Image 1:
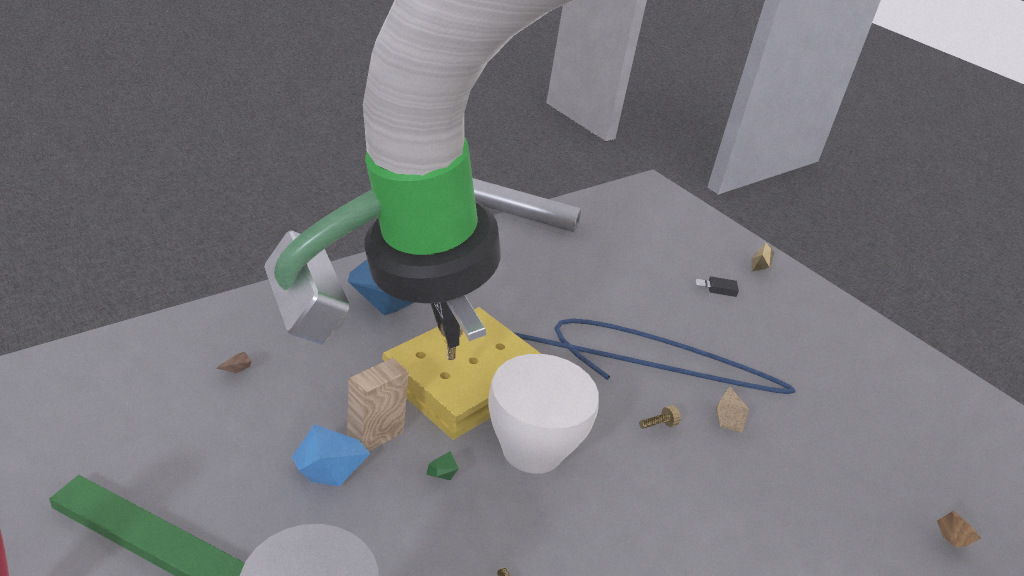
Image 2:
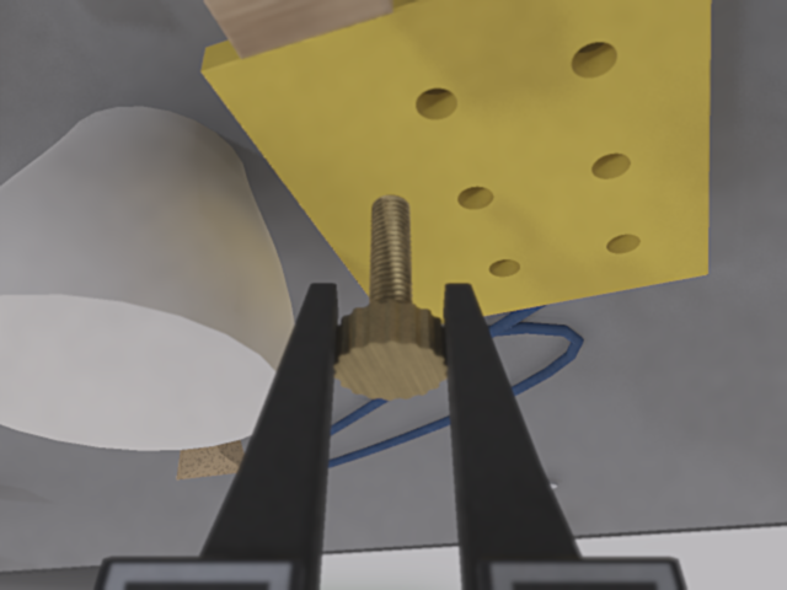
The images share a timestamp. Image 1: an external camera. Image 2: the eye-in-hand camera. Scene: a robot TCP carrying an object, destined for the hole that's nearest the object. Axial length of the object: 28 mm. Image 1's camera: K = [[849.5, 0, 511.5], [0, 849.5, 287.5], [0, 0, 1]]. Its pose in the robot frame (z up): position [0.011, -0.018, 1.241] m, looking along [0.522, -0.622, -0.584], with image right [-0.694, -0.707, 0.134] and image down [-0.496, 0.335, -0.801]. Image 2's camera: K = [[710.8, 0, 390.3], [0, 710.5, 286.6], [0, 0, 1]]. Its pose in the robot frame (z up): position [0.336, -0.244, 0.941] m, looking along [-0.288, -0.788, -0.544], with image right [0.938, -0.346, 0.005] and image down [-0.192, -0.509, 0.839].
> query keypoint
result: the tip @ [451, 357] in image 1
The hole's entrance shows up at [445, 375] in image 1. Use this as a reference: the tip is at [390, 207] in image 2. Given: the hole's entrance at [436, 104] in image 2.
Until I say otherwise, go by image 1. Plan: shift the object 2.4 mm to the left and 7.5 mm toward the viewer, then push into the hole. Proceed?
Not yet. That move goes the wrong way. Swing the object's back end 3.9° to the right and 2.2° away from the viewer, pivoting on its tip. Move the object 2.4 mm to the left and 7.5 mm away from the viewer. Then guide it straight in.
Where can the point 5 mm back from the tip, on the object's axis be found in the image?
[451, 352]
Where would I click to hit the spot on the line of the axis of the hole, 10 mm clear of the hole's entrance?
[446, 364]
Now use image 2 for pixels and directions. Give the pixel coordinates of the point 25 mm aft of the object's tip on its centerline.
[390, 349]
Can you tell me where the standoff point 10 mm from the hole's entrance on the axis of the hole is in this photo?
[438, 147]
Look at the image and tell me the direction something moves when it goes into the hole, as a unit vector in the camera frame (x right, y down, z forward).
[-0.01, -0.84, 0.54]
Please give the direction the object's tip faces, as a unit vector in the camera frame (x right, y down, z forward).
[0.00, -0.79, 0.61]
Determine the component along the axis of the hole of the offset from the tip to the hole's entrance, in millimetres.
23.1 mm
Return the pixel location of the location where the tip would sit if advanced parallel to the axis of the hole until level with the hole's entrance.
[390, 100]
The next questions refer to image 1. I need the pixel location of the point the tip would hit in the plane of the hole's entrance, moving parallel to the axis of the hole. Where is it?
[447, 383]
